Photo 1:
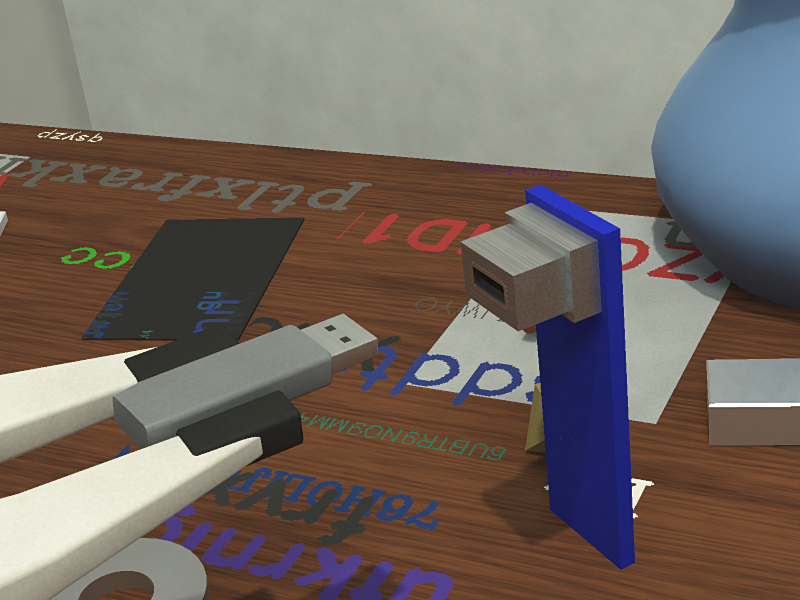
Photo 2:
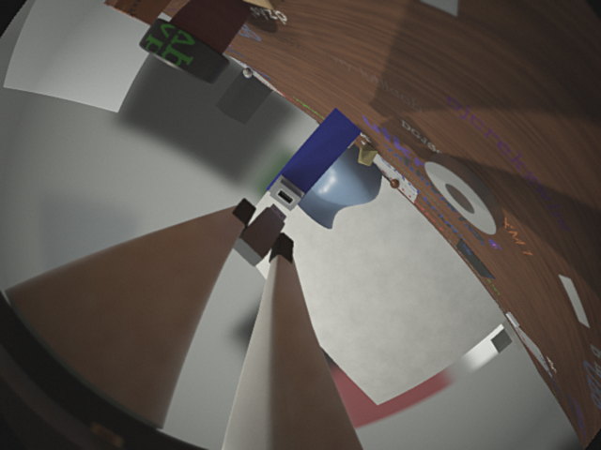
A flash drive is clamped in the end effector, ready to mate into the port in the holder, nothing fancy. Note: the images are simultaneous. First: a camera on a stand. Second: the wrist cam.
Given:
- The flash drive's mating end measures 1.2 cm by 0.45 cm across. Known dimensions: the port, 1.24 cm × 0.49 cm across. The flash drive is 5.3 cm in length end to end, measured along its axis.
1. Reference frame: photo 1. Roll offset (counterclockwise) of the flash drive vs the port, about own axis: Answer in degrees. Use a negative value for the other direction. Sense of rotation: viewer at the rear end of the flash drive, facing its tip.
-5

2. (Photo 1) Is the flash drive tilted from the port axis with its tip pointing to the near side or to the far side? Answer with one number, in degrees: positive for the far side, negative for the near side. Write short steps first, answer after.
If it were straight, the flash drive would be seen about 69° from end-on
It's seen about 61° from end-on
Its rear end leans 69 - 61 = 8° to the near side, so its tip points to the far side
Answer: +8

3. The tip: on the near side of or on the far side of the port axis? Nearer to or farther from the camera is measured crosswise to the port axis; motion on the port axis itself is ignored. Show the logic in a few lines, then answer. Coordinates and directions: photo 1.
Photo 1: tip at (360, 334), port at (488, 285)
Photo 2: tip at (278, 211), port at (285, 197)
Let g be the gap along the axis, d the offset away from photo 1's camera, and s the offset downward in photo 1
s ≈ -0.2 mm
In photo 1 it looks 28.0 mm out along the axis: 0.9 g + 0.44 d = 28.0
In photo 2 it looks -2.1 mm across the axis (right is positive): 0.99 d - 0.13 s = -2.1
Solving: g = 32.2 mm, d = -2.1 mm
Answer: Near side
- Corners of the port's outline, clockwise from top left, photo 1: (472, 265), (503, 286), (505, 306), (474, 285)
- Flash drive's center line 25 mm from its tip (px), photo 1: (257, 375)
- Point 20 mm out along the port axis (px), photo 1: (408, 316)
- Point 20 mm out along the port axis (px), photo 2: (283, 205)
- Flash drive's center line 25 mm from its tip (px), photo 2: (266, 227)
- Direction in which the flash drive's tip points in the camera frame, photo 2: [0.14, -0.38, 0.92]
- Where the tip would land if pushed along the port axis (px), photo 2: (282, 197)
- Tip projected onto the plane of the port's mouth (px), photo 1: (492, 283)

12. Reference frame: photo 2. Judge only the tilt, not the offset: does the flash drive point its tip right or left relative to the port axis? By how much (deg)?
9° right

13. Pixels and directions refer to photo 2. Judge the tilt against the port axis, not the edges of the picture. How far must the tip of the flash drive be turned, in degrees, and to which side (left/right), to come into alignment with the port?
9 degrees, left

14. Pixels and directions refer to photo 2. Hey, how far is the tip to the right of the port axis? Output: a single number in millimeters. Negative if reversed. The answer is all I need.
-2.1

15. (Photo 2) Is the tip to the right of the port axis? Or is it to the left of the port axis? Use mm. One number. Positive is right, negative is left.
-2.1
